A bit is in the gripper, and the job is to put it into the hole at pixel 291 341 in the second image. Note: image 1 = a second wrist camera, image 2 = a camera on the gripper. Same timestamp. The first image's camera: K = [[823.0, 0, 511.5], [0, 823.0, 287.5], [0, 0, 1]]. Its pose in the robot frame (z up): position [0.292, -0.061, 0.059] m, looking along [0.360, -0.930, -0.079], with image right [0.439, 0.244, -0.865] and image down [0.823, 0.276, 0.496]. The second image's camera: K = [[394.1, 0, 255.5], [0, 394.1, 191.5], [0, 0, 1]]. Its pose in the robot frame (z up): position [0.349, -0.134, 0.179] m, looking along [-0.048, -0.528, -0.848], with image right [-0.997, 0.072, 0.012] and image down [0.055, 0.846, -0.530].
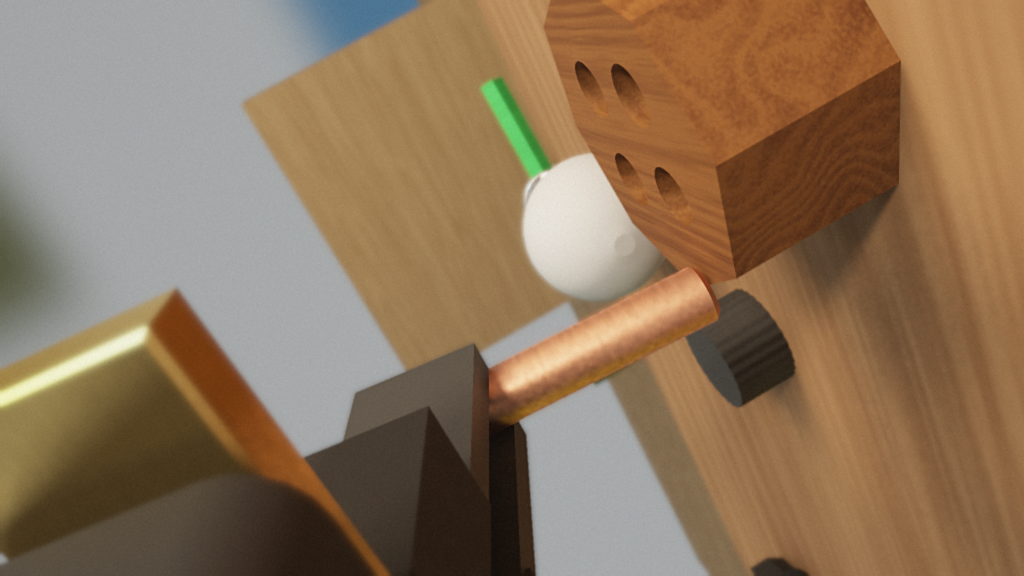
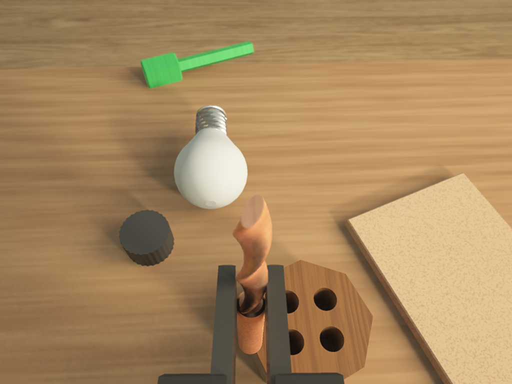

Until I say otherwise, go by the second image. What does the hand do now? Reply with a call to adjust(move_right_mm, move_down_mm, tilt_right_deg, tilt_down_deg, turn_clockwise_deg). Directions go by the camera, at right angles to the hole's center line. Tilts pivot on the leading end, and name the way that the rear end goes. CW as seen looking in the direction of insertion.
adjust(15.5, -0.4, 0, 6, 0)

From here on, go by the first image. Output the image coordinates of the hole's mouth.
(673, 196)

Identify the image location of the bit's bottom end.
(707, 290)

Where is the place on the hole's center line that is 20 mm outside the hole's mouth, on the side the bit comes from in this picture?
(546, 269)

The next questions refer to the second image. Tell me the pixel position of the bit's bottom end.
(250, 342)

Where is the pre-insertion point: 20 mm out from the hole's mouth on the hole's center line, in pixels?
(297, 329)

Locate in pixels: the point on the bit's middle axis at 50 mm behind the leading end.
(251, 284)

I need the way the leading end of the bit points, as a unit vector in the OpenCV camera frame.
[-0.02, 0.61, 0.79]

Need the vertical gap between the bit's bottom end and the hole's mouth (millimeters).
0.5 mm

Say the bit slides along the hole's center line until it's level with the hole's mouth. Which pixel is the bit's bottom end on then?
(250, 342)

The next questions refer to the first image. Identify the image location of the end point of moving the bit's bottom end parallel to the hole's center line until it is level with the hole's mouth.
(710, 289)

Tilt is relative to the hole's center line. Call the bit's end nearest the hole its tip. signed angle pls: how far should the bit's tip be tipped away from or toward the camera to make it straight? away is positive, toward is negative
+5°
